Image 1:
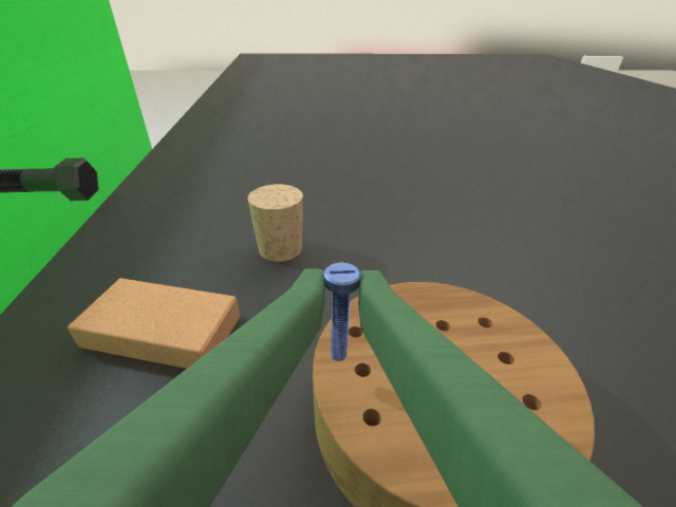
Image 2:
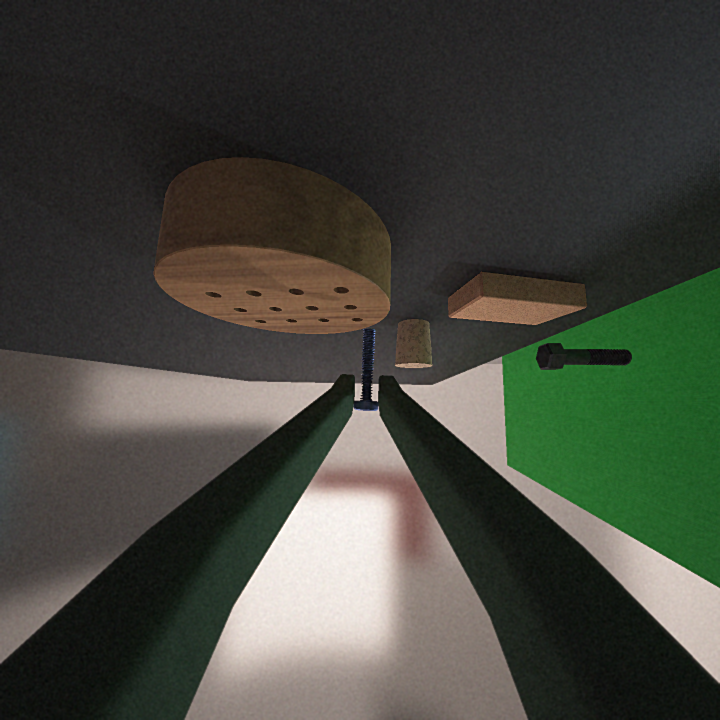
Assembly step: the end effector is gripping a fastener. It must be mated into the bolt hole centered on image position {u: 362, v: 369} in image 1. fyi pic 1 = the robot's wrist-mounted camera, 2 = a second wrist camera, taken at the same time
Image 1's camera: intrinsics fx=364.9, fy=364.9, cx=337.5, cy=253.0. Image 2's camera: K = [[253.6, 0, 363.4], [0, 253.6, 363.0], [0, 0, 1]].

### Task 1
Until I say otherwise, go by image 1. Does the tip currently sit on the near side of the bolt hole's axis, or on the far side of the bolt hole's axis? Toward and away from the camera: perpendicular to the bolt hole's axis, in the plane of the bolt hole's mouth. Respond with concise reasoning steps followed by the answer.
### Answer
Image 1: tip at [338, 355], bolt hole at [362, 369]
Image 2: tip at [369, 329], bolt hole at [350, 307]
Let g be the gap along the axis, d the offset away from image 1's camera, and s the offset to the right in image 1
s ≈ -9.3 mm
In image 1 it looks 4.1 mm out along the axis: 0.6 g + 0.8 d + 0.04 s = 4.1
In image 2 it looks 9.7 mm out along the axis: 0.94 g + 0.35 d + 0.01 s = 9.7
Solving: g = 11.6 mm, d = -3.1 mm
So: near side

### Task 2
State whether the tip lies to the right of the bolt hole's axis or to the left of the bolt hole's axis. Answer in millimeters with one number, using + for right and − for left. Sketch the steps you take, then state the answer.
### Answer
Tip at [338, 355], bolt hole at [362, 369]
Gap along the axis ≈ 11.6 mm
Pushed straight in, it lands at [338, 374]
Its miss has a component of 24.2 px left
Scale that way ≈ 2.6 px/mm
Offset = 24.2 / 2.6 = 9.3 mm
So: -9.3

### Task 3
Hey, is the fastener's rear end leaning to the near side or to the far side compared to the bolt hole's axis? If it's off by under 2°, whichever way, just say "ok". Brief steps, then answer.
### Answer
Tip at [338, 355]
30 mm back along its center line: [341, 290]
If it were straight, that would be at [340, 293]
The difference has a component of 3.0 px to the far side
At about 2.13 px/mm, that's 3.0 / 2.13 = 1.4 mm
Its rear end leans asin(1.4 / 30) = 3° that way, so its tip points to the near side
So: far side
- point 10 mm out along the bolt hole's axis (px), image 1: [364, 353]
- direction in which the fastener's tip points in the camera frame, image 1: [-0.03, 0.84, 0.55]
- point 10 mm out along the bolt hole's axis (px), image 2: [349, 327]
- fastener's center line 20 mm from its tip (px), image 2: [367, 371]
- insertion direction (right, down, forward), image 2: [0.03, -0.99, 0.14]
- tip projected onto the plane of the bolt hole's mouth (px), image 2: [369, 305]
